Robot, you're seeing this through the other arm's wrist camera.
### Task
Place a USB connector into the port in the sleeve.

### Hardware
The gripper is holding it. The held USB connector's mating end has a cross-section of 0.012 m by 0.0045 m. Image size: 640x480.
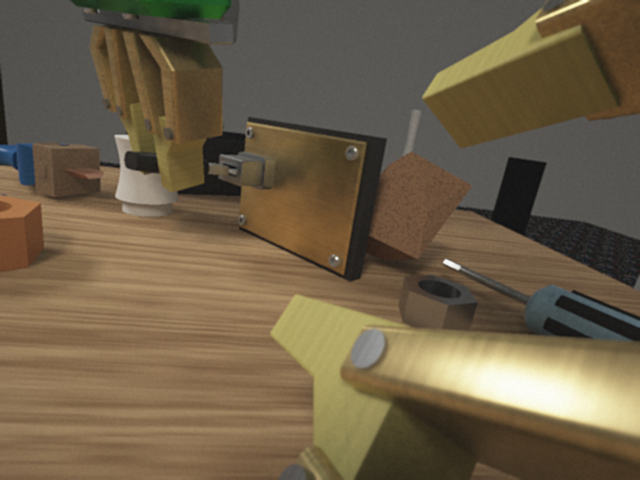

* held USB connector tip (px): (222, 169)
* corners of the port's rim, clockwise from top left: (222, 162), (237, 167), (236, 177), (222, 172)
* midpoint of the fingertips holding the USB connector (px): (169, 176)
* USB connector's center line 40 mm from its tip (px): (142, 161)
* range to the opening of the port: 20.2 cm
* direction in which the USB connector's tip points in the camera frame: [0.68, -0.05, 0.73]
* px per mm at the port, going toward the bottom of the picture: 2.0
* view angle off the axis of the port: 55.6°
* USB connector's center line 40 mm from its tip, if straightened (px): (143, 168)
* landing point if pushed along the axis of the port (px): (226, 169)
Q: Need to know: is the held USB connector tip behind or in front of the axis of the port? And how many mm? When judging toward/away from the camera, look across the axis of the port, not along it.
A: behind, 2.6 mm
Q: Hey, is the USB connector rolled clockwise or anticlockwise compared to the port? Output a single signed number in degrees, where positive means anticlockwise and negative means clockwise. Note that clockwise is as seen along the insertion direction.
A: 2.9
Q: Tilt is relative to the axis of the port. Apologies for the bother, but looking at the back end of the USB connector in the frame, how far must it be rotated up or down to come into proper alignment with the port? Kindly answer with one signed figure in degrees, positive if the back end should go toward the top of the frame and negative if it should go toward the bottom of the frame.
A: -3.9°
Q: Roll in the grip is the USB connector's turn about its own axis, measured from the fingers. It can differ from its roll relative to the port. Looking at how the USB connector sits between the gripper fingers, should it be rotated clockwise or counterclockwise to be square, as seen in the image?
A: Clockwise
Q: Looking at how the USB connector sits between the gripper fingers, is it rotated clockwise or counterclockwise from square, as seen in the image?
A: Counterclockwise
